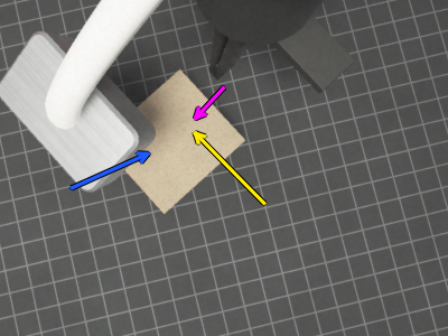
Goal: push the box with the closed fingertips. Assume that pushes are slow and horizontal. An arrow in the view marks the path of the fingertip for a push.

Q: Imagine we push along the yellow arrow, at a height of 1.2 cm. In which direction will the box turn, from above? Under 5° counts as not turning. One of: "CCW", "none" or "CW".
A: CCW
